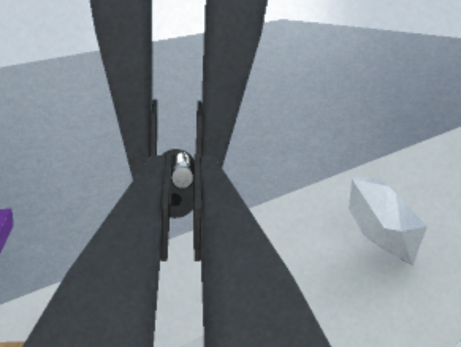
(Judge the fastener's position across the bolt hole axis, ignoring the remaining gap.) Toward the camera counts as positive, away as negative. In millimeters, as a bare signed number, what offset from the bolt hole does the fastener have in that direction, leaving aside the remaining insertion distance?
15.4

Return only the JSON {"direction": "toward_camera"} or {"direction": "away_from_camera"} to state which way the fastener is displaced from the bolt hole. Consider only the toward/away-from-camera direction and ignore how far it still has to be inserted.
{"direction": "toward_camera"}

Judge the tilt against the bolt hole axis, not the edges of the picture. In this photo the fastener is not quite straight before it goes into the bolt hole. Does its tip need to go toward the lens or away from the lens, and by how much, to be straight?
Toward the lens, 17°

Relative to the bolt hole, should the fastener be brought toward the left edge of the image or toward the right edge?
It should be brought toward the left edge.

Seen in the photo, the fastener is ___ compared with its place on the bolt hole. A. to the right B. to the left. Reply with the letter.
A

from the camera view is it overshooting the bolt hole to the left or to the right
to the right
